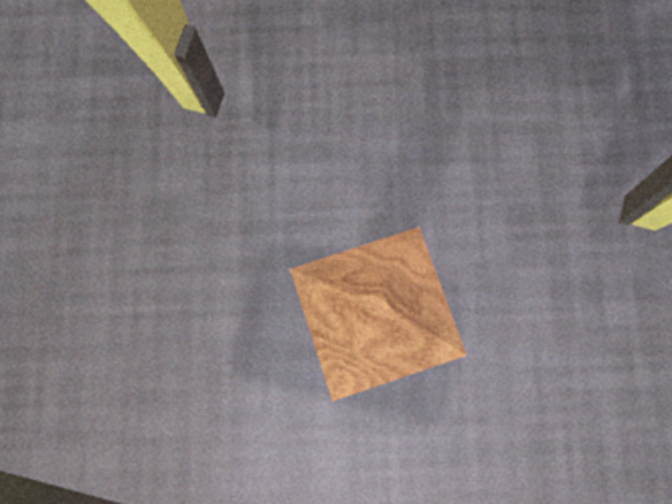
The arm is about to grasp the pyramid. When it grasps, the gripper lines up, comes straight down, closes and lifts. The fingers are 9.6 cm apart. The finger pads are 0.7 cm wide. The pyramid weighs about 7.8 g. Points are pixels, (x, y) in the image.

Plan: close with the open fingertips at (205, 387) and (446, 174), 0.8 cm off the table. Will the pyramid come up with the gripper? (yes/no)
no
